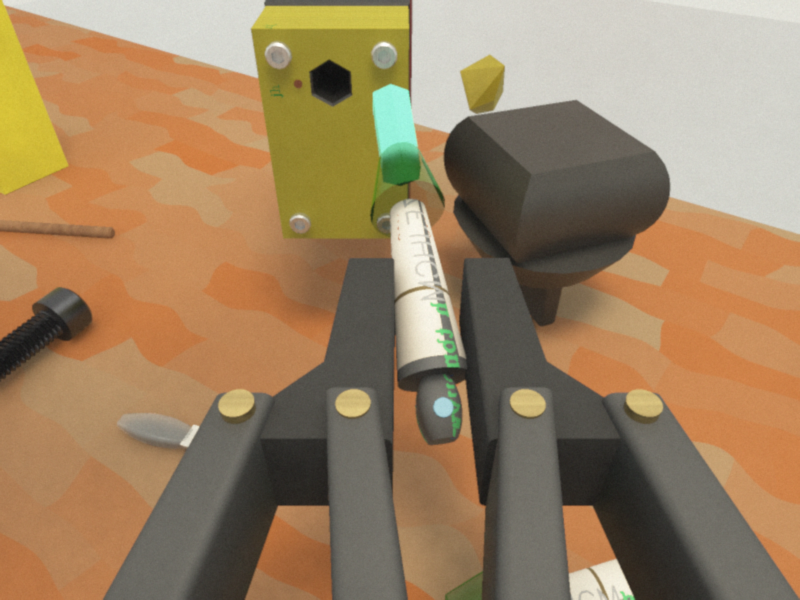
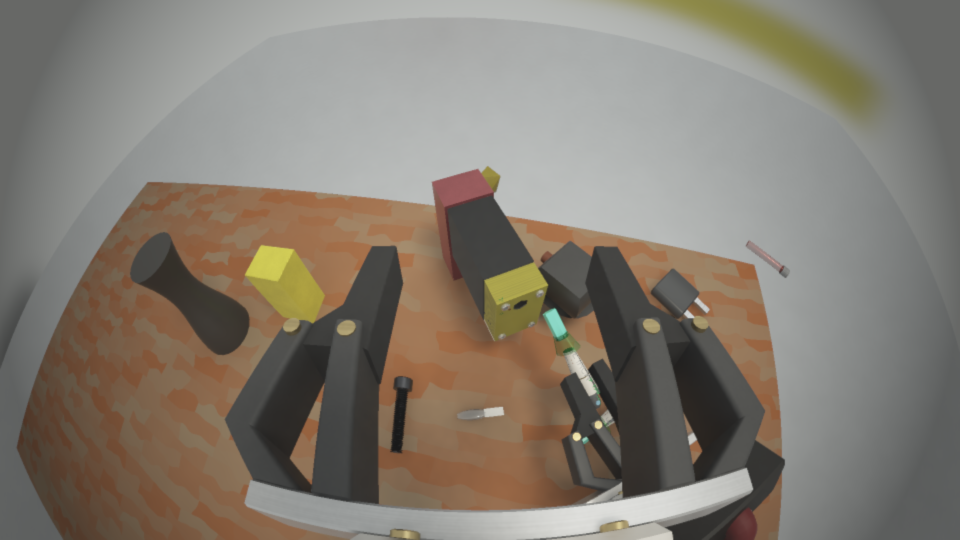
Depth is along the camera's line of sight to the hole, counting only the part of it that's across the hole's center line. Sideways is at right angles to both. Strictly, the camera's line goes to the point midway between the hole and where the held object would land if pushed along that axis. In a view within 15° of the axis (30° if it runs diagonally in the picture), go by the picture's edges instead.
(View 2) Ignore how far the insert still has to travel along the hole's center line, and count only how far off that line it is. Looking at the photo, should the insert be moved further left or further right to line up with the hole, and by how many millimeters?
Further left, 13.5 mm
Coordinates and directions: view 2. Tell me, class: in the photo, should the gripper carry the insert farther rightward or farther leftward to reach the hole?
It should carry it farther leftward.
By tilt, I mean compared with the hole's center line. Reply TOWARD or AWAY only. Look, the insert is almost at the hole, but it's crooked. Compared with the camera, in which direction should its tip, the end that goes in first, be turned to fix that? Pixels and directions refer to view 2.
AWAY
